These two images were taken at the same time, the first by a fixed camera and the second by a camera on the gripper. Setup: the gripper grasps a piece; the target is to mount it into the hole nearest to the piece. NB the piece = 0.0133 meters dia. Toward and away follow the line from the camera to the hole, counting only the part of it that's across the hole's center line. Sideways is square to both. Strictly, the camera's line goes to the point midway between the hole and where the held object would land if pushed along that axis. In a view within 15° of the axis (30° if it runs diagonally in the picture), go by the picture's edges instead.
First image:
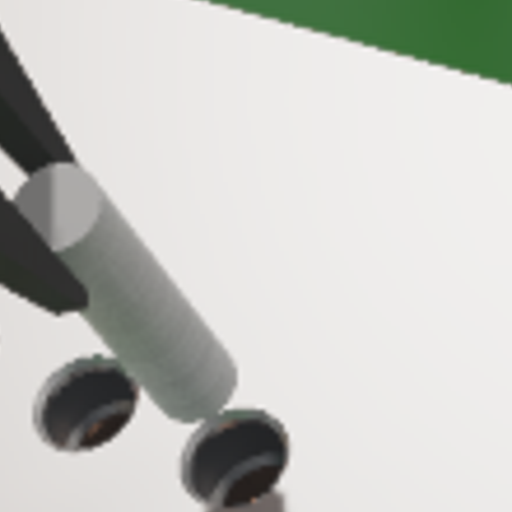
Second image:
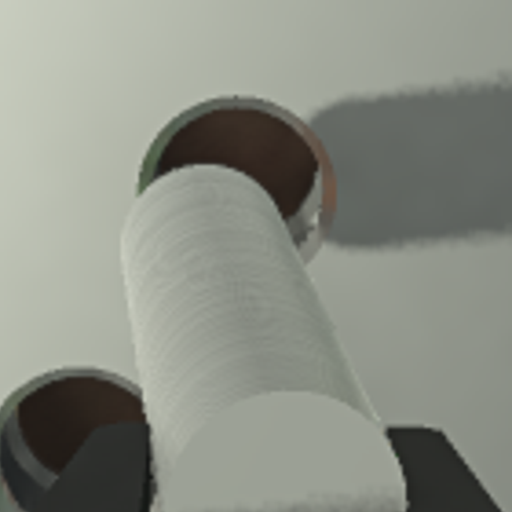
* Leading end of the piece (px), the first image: [194, 382]
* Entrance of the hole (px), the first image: [234, 458]
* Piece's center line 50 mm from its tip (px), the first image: [71, 228]
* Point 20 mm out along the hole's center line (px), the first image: [190, 389]
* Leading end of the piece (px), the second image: [203, 246]
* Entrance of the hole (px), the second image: [237, 194]
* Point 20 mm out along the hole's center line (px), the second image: [232, 251]
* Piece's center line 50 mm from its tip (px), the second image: [272, 469]
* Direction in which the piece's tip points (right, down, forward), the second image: [-0.10, -0.08, 0.99]
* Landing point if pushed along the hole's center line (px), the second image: [210, 195]
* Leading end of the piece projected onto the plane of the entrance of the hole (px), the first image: [234, 444]
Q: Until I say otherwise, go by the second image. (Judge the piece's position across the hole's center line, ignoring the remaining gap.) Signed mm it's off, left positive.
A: 2.4 mm
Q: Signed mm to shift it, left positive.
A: -2.4 mm
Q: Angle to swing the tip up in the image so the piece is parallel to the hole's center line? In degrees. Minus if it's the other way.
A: 0
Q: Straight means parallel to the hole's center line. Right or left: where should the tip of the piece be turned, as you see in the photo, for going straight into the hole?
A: right
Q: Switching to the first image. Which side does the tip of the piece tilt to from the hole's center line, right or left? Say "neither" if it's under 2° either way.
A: Right
